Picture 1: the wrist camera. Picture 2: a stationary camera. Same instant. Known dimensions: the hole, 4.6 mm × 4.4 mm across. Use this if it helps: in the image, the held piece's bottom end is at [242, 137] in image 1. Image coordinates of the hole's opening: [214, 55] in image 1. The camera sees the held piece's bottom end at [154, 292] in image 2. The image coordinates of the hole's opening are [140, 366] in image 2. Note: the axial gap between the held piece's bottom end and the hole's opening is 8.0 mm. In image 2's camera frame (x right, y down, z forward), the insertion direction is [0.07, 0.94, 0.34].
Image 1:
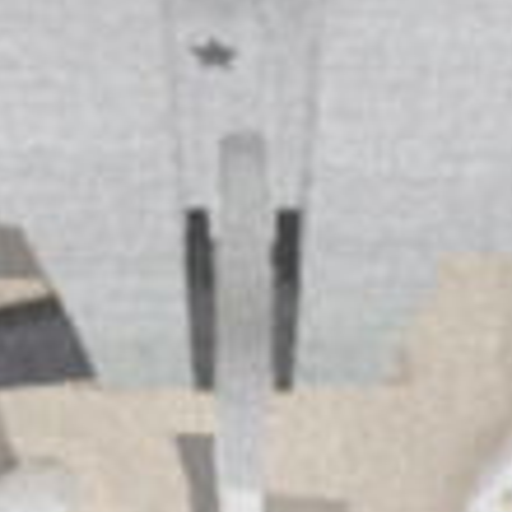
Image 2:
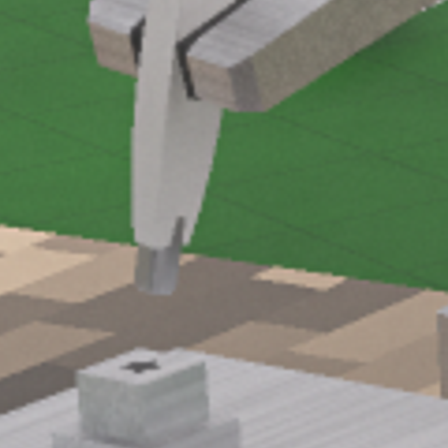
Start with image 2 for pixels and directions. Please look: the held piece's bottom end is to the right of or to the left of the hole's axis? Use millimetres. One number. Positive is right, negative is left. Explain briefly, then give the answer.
Tip at [154, 292], hole at [140, 366]
Gap along the axis ≈ 8.0 mm
Pushed straight in, it lands at [160, 373]
Its miss has a component of 19.4 px right
Scale that way ≈ 10.57 px/mm
Offset = 19.4 / 10.57 = 1.8 mm
Answer: 1.8
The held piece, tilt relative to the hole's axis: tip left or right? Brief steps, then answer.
Tip at [154, 292]
20 mm back along its center line: [181, 84]
If it were straight, that would be at [139, 84]
The difference has a component of 42.0 px right
At about 10.77 px/mm, that's 42.0 / 10.77 = 3.9 mm
Its tail end leans asin(3.9 / 20) = 11° that way, so its tip points left
Answer: Left
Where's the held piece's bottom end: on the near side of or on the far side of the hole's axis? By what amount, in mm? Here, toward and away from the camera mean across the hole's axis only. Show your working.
Image 2: tip at [154, 292], hole at [140, 366]
Image 1: tip at [242, 137], hole at [214, 55]
Let g be the gap along the axis, d the offset away from image 2's camera, and s the offset to the right in image 2
s ≈ 1.8 mm
In image 2 it looks 6.9 mm out along the axis: 0.96 g + 0.28 d = 6.9
In image 1 it looks 3.4 mm across the axis (right is positive): -0.81 d + 0.59 s = 3.4
Solving: g = 8.0 mm, d = -2.9 mm
Answer: 2.9 mm to the near side
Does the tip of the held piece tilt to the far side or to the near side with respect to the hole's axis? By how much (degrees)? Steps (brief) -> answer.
If it were straight, the held piece would be seen about 74° from end-on
It's seen about 76° from end-on
Its tail end leans 76 - 74 = 2° to the far side, so its tip points to the near side
Answer: 2° to the near side
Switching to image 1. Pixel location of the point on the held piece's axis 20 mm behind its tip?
[242, 313]
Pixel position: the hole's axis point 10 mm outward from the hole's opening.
[199, 147]
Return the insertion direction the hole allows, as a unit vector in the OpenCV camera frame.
[0.12, -0.83, 0.55]
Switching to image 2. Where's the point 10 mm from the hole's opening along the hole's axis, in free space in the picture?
[133, 265]
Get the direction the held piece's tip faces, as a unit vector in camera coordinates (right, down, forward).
[-0.12, 0.94, 0.32]
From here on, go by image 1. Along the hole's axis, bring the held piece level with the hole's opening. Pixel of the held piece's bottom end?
[254, 63]
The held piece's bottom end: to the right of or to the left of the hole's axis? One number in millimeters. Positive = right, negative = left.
3.4
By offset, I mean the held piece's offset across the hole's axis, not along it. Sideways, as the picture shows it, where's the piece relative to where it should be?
Too far right
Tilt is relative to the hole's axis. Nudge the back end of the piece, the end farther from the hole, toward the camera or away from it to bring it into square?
Away from it
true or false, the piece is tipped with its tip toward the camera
false
